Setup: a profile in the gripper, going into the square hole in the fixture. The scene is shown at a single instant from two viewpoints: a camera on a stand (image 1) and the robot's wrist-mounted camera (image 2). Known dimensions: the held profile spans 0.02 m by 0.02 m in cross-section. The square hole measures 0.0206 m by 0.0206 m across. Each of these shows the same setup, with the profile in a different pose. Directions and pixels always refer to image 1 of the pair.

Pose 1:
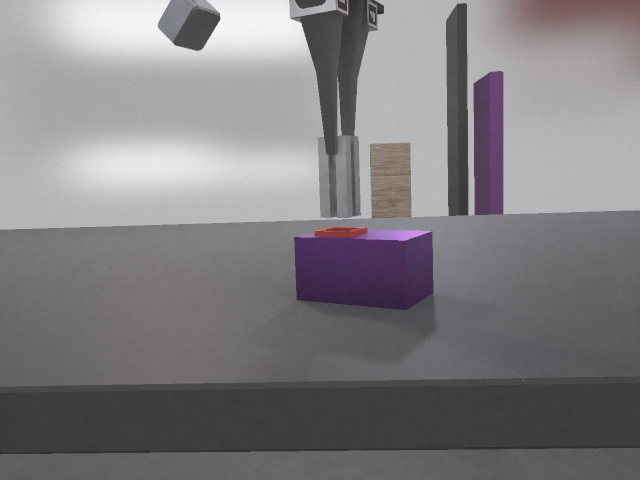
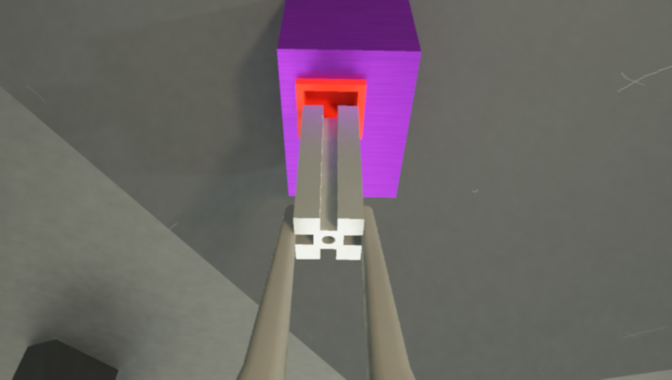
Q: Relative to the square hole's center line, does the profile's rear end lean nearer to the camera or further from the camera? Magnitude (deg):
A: 0°
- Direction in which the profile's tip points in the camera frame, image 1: [0.03, 0.99, 0.10]

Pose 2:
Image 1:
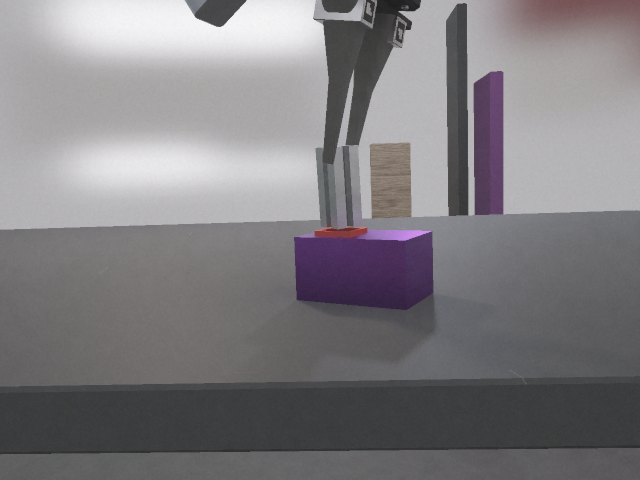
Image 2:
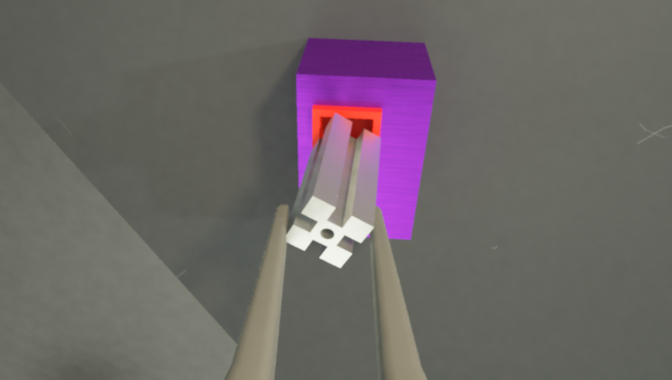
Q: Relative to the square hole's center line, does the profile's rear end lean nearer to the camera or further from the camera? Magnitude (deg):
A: Nearer, 3°
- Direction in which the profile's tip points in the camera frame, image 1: [0.07, 0.99, 0.15]

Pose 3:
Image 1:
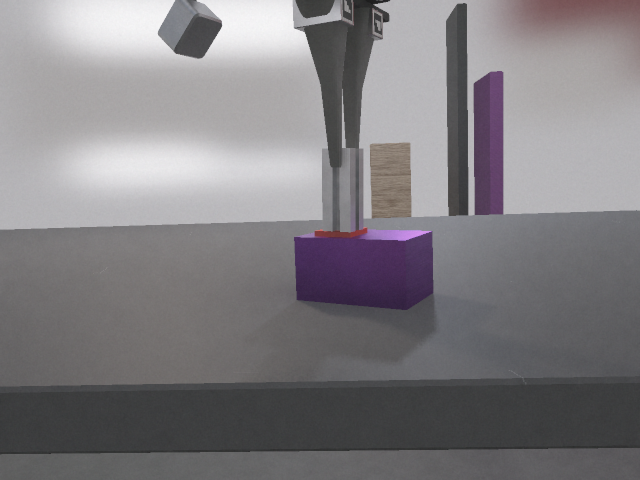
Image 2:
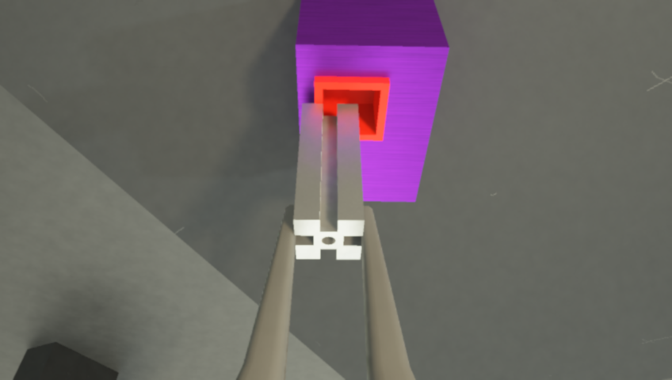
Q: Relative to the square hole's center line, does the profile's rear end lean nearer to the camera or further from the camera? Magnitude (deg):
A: Nearer, 1°
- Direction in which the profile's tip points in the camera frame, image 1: [0.01, 0.99, 0.11]

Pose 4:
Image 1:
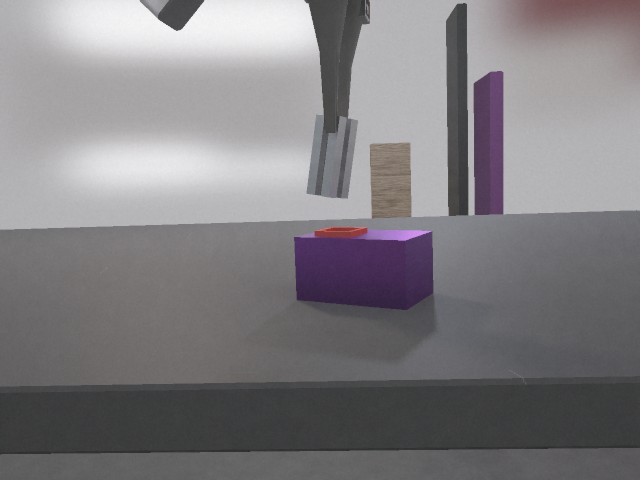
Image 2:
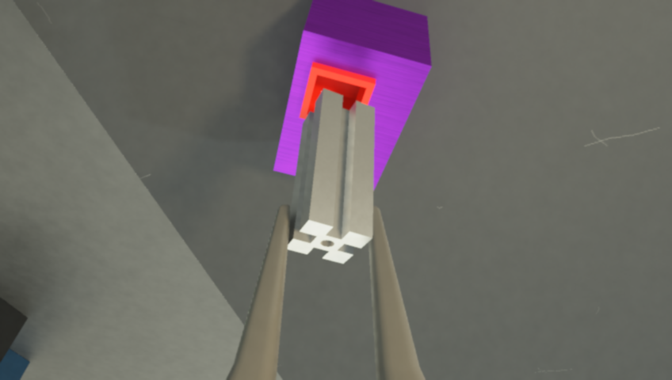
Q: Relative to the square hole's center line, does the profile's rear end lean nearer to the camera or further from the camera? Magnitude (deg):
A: 0°
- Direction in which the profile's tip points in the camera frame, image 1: [-0.13, 0.99, 0.11]

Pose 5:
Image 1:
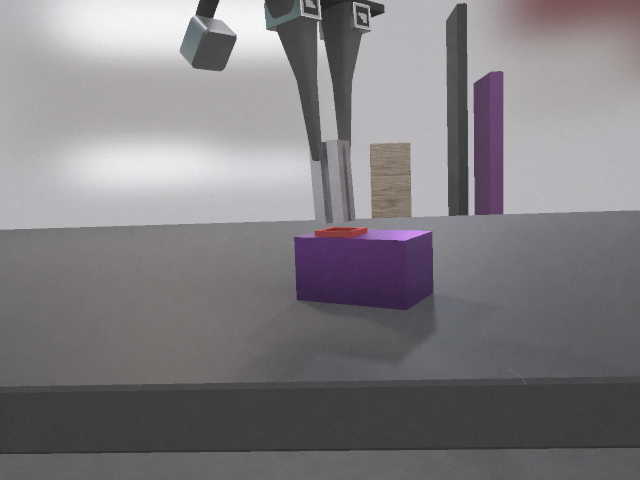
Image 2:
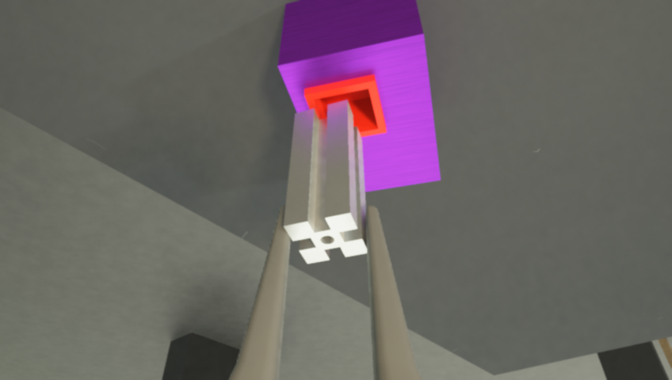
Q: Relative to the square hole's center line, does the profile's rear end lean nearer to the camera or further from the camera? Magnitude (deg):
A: Further, 2°
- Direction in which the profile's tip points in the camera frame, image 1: [0.09, 0.99, 0.06]

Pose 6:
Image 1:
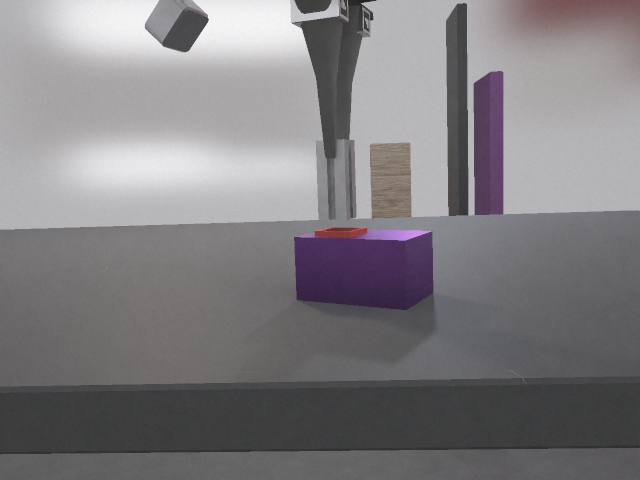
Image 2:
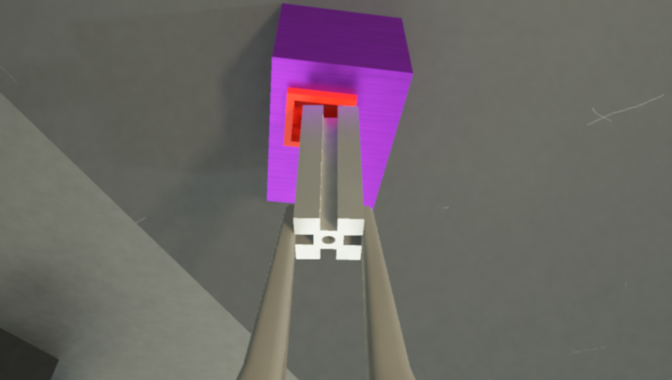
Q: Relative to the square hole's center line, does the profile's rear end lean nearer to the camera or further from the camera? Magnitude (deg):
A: 0°
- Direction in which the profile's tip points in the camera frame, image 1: [0.03, 0.99, 0.10]
